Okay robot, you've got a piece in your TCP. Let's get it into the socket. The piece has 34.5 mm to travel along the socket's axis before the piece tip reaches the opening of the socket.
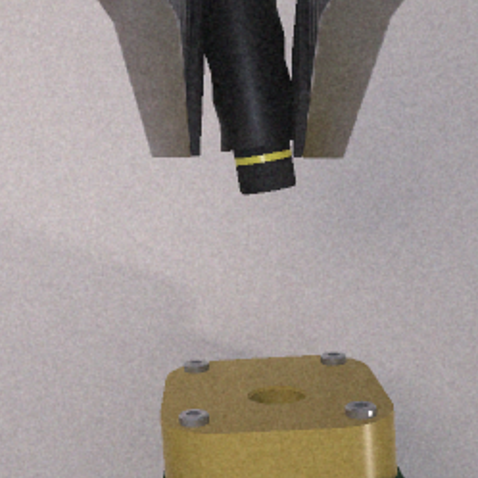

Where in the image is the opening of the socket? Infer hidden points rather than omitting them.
(277, 394)
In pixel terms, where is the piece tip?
(268, 189)
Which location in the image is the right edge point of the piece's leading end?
(295, 184)
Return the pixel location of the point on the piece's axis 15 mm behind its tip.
(251, 87)
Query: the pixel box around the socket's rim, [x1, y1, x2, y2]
[250, 386, 304, 403]
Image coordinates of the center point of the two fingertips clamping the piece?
(247, 102)
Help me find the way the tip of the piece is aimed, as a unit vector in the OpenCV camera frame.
[0.18, 0.98, 0.11]
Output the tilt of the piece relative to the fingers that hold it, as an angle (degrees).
56°
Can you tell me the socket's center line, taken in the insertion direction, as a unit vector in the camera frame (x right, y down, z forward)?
[0.09, 0.99, 0.11]
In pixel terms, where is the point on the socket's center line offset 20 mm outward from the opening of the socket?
(269, 274)
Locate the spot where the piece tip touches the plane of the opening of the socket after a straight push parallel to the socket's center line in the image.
(283, 415)
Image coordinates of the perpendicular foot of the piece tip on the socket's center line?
(262, 184)
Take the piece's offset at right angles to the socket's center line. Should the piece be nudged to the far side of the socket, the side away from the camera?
Yes
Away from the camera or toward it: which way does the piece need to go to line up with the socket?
away
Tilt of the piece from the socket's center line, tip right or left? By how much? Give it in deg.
Right, 5°
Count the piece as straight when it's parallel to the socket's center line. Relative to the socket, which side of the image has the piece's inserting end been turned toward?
Right
